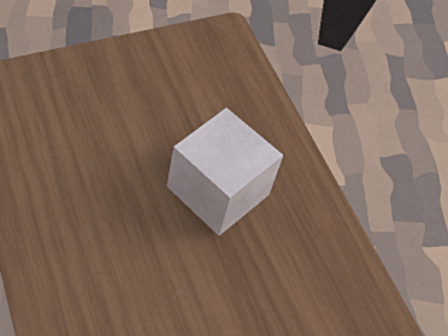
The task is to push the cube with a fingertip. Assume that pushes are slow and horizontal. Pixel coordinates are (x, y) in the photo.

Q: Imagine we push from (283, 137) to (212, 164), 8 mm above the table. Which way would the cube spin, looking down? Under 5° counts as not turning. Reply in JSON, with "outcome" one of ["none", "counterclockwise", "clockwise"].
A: {"outcome": "counterclockwise"}
